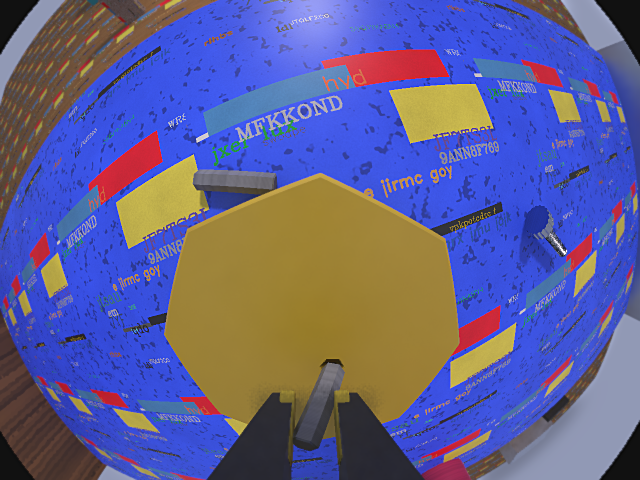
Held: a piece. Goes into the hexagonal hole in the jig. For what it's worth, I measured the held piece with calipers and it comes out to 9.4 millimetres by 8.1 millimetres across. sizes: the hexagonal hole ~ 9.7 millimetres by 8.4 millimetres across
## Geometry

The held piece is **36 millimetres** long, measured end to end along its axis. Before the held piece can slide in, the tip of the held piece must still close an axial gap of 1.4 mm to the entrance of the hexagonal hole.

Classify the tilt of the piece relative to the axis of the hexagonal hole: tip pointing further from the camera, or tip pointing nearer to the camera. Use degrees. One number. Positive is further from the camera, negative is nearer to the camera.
-4
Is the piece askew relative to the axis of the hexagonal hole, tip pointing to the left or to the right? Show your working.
Tip at (333, 369)
30 mm back along its center line: (309, 430)
If it were straight, that would be at (341, 428)
The difference has a component of 32.0 px to the left
At about 3.27 px/mm, that's 32.0 / 3.27 = 9.8 mm
Its rear end leans asin(9.8 / 30) = 19° that way, so its tip points to the right
Final answer: right
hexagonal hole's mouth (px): (331, 367)
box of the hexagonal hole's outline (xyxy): [320, 359, 343, 374]
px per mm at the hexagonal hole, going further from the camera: 1.8
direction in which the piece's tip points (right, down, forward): [0.30, -0.26, 0.92]
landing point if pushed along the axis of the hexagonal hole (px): (333, 367)
